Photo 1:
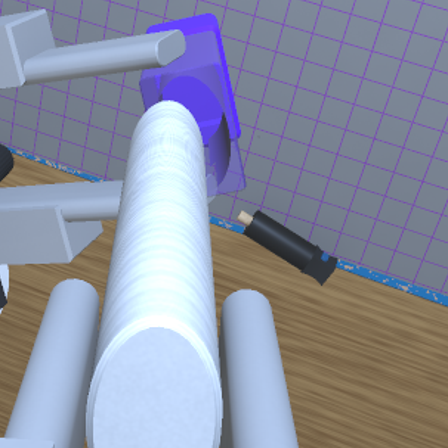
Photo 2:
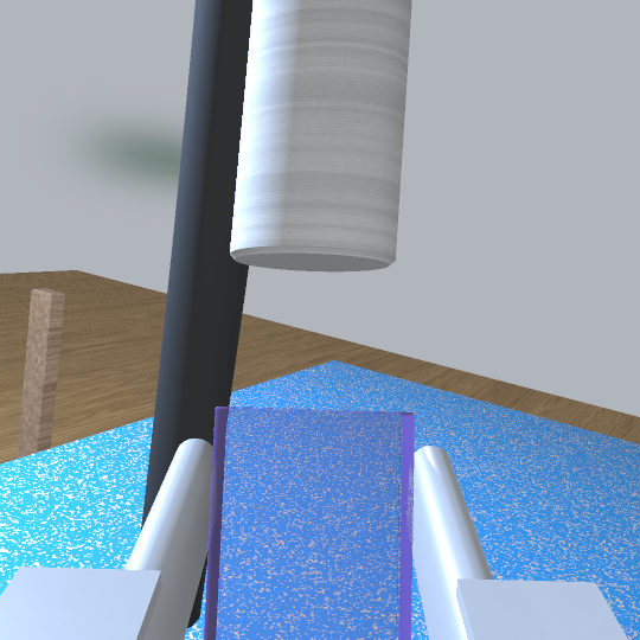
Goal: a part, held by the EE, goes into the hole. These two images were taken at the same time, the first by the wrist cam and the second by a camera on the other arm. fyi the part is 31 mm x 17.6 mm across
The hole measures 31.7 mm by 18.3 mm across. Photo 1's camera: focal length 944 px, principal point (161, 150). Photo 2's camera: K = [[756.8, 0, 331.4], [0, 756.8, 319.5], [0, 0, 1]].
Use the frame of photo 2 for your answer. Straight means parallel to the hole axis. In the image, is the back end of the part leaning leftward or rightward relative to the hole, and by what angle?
Rightward, 2°
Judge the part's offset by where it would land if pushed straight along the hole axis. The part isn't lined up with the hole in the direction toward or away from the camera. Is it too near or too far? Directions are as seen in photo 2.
Too near
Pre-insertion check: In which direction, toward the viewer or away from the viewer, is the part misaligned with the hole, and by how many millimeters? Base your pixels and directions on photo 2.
Toward the viewer, 6 mm
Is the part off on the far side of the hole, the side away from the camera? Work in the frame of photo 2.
No
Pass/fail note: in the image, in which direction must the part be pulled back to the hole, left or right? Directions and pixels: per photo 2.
Right
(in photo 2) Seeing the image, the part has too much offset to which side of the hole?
The left
